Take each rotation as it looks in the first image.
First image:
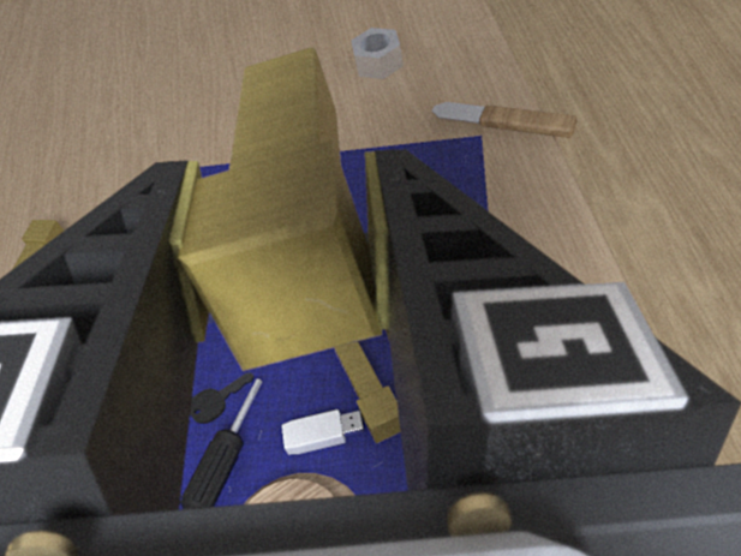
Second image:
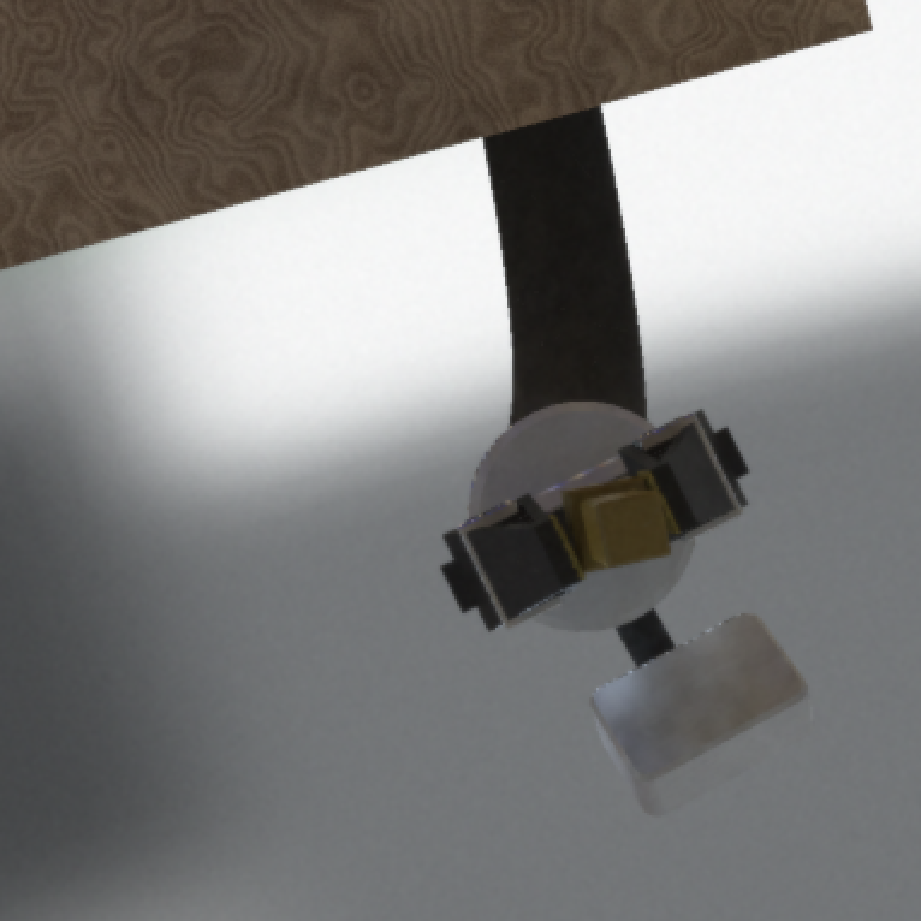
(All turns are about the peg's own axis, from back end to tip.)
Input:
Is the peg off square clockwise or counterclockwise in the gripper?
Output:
counterclockwise
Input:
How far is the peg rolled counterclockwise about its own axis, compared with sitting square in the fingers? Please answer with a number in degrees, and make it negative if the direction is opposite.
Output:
14
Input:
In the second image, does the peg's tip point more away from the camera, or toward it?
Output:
toward
